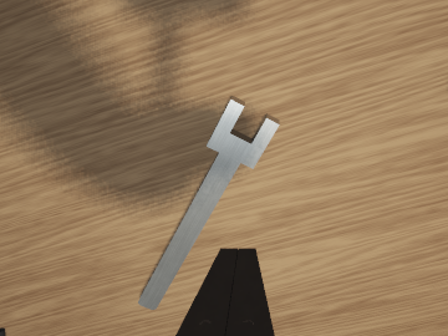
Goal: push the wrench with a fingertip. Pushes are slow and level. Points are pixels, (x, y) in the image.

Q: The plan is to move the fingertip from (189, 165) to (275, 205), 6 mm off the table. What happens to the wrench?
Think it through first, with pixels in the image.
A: In the image, it goes mostly right.
The center of mass is at (200, 209).
The push's line passes above the center of mass.
Pushing right, above the center of mass, turns it clockwise.
Answer: It slides, and turns clockwise by about 35° (seen from above).
